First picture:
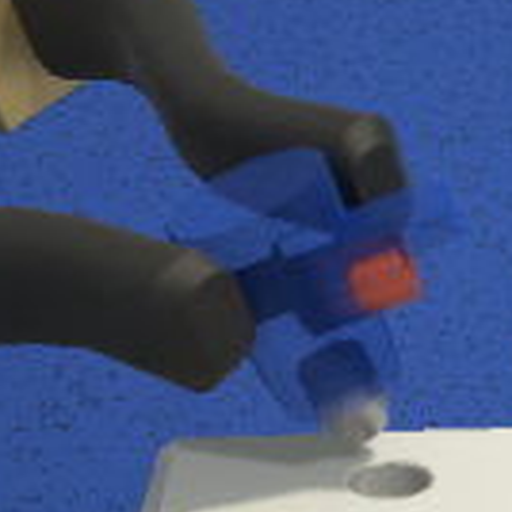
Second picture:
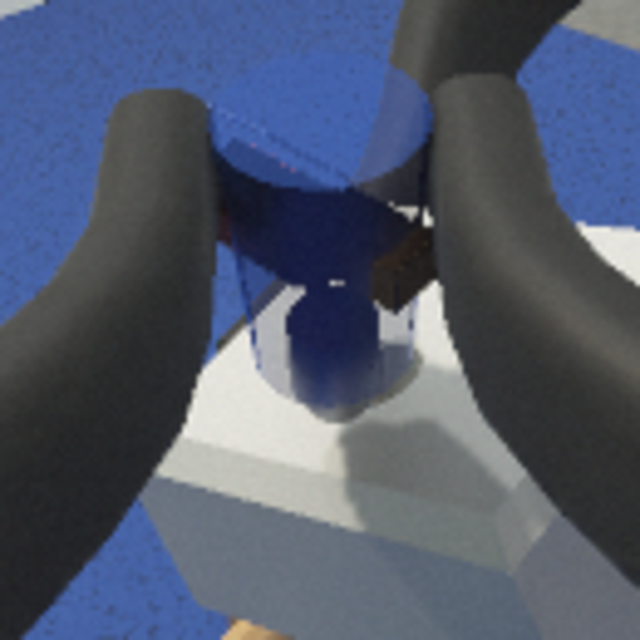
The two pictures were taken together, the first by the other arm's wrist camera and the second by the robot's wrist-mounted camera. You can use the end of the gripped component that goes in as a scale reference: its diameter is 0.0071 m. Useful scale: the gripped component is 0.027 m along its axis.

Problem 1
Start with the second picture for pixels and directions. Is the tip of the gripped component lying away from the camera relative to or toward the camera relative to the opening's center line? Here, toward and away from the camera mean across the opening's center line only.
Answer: Toward

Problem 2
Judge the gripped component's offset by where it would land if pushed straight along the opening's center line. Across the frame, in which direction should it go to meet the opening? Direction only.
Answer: right

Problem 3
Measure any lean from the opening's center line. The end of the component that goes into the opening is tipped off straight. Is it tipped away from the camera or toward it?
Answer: away

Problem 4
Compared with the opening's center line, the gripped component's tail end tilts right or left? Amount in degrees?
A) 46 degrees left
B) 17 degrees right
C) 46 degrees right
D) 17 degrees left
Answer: B
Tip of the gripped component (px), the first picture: (365, 429)
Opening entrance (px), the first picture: (389, 478)
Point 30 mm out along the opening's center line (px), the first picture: (383, 172)
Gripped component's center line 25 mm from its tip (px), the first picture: (255, 213)
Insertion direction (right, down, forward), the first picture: [0.00, 0.95, 0.32]
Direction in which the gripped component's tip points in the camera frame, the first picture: [0.37, 0.83, 0.41]
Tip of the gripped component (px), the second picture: (337, 400)
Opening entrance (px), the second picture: (374, 373)
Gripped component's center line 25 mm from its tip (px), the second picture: (322, 142)
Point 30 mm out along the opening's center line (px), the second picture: (221, 61)
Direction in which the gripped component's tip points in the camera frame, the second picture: [0.04, 0.88, 0.47]
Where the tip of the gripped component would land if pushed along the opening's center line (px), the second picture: (350, 426)
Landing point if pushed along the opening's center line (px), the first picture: (365, 453)
